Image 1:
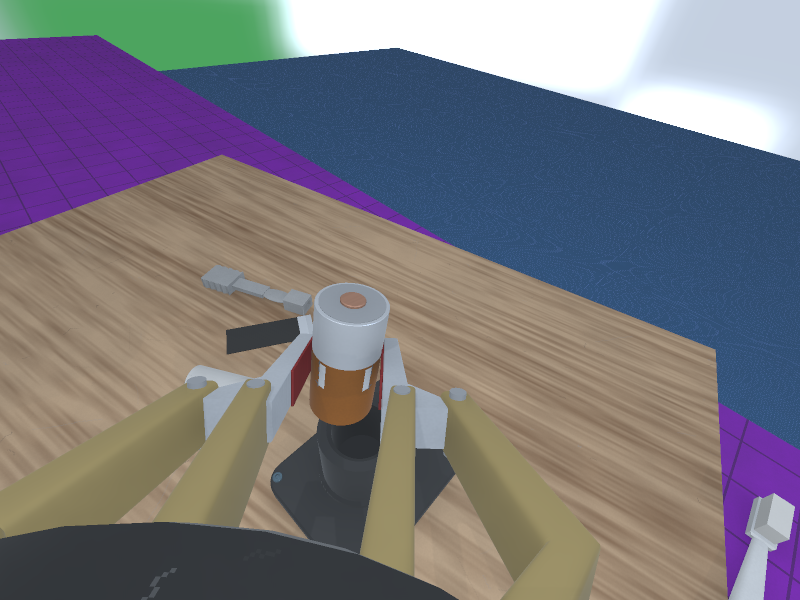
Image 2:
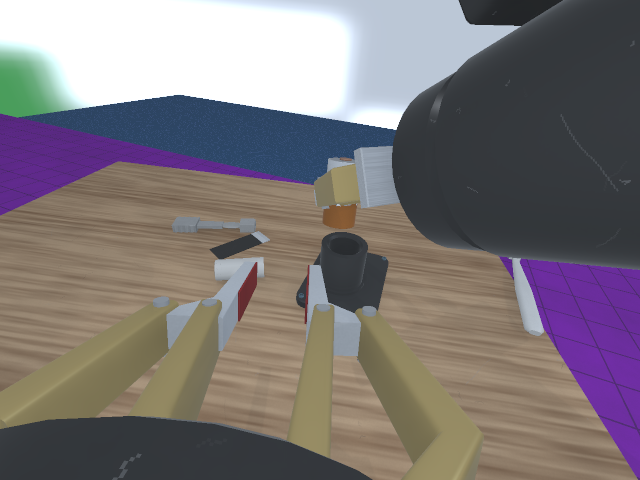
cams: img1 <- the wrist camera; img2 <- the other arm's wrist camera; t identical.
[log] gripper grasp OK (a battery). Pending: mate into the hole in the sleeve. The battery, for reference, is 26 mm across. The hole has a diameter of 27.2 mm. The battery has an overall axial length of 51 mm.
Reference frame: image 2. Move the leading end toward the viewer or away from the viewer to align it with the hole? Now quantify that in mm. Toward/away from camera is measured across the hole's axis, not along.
3.6 mm away
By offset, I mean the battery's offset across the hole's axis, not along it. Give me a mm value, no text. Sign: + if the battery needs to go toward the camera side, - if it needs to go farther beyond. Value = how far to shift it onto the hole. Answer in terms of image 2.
-3.6
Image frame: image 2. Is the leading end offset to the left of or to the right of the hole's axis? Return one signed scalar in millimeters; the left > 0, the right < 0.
7.5
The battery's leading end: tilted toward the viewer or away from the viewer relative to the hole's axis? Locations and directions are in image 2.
Toward
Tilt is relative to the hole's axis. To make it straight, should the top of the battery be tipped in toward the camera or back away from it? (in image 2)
It should be tipped 11 degrees in toward the camera.
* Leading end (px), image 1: (341, 400)
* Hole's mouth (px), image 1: (360, 427)
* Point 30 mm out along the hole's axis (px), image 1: (360, 390)
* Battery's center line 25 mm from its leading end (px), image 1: (346, 355)
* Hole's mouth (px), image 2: (344, 244)
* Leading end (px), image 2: (338, 223)
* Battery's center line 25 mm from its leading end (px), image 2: (341, 193)
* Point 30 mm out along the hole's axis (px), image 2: (349, 213)
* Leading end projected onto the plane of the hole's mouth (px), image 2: (335, 245)
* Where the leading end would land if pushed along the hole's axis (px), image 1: (342, 425)
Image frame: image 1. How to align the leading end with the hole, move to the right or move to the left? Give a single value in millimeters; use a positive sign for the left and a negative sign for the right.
-8.1
